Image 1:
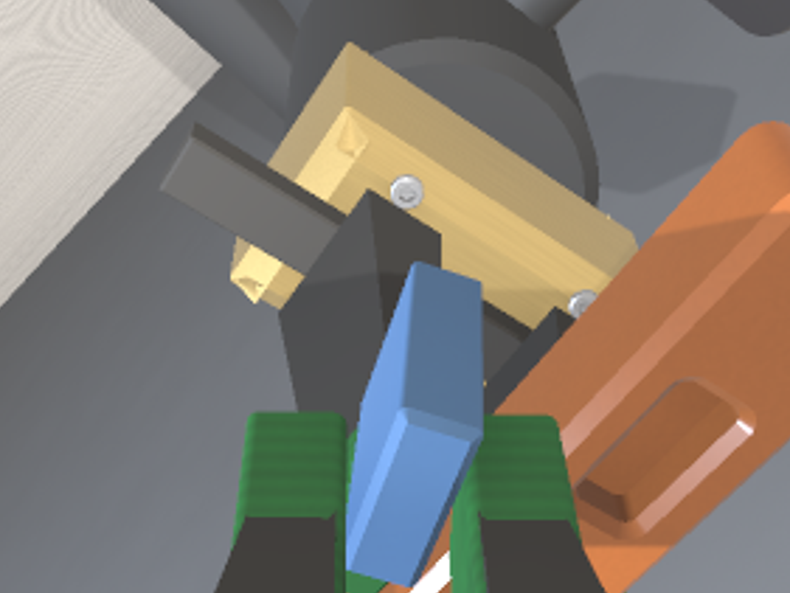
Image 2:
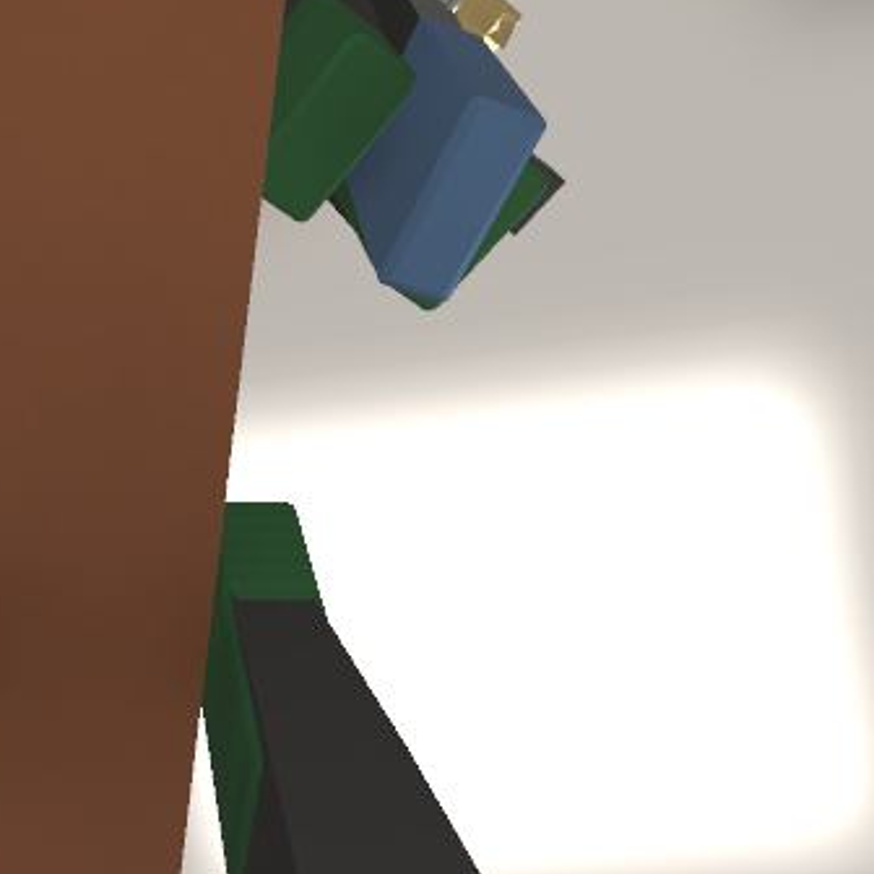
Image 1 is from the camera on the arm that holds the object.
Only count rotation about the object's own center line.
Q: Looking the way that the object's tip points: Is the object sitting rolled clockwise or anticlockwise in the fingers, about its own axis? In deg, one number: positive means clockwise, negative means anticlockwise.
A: +16
